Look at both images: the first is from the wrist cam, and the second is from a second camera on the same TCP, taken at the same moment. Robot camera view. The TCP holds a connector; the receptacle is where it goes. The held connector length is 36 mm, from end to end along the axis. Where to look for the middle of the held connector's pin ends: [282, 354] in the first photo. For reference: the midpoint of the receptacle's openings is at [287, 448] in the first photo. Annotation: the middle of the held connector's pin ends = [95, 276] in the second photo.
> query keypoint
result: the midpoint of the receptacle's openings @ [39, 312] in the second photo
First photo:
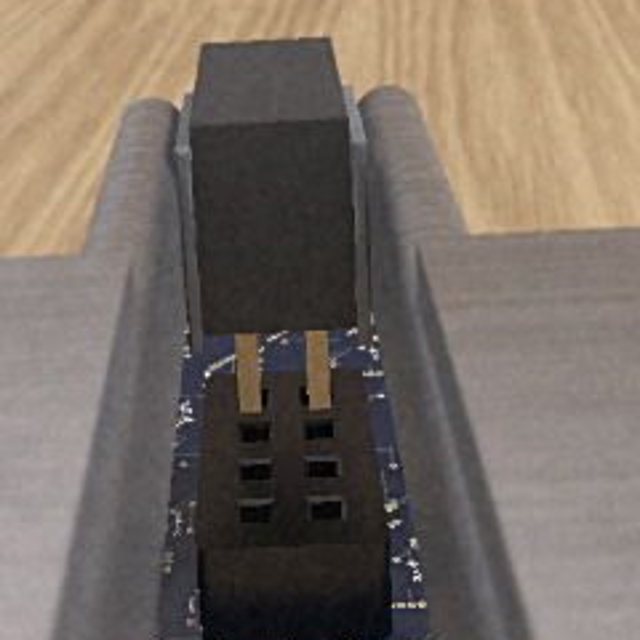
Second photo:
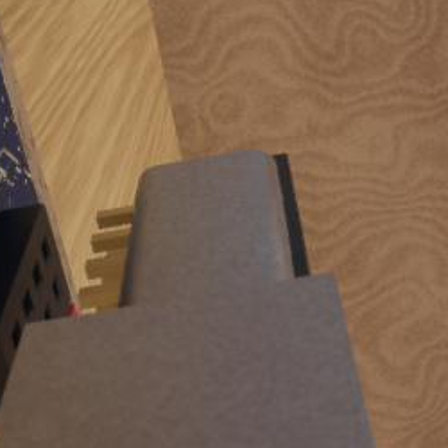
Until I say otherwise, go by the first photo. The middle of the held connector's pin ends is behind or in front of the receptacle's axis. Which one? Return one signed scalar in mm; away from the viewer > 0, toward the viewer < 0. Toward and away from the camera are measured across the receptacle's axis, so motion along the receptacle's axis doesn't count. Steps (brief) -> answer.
The first photo: leading end at [282, 354], receptacle at [287, 448]
The second photo: leading end at [95, 276], receptacle at [39, 312]
Let g be the gap along the axis, d the offset away from the first photo's camera, and s the offset to the right in the first photo
s ≈ 0.0 mm
In the first photo it looks 11.3 mm out along the axis: 0.84 g + 0.54 d = 11.3
In the second photo it looks -4.3 mm across the axis (down is positive): -0.56 d + 0.83 s = -4.3
Solving: g = 8.5 mm, d = 7.7 mm
Answer: 7.7
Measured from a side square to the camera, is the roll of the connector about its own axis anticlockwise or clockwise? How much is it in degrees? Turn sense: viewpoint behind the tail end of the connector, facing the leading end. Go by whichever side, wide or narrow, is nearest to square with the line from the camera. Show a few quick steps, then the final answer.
Across its leading end, its midline runs from [241, 356] to [324, 352]
Square to the camera, that would run from [241, 356] to [324, 352]
So it's rolled about 0°
Answer: 0 degrees
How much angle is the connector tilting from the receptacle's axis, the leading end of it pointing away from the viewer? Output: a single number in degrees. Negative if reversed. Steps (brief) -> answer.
If it were straight, the connector would be seen about 61° from end-on
It's seen about 62° from end-on
Its tail end leans 62 - 61 = 1° away from the viewer, so its leading end points toward the viewer
Answer: -1
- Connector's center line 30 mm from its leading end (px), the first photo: [269, 126]
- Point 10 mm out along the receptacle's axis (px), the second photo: [98, 302]
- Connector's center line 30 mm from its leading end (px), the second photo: [266, 246]
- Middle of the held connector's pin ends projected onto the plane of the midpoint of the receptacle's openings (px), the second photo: [47, 284]
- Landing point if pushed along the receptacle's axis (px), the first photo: [286, 414]
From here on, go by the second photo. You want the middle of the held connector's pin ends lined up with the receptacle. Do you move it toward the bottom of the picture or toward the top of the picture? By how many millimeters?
Down, 4.2 mm
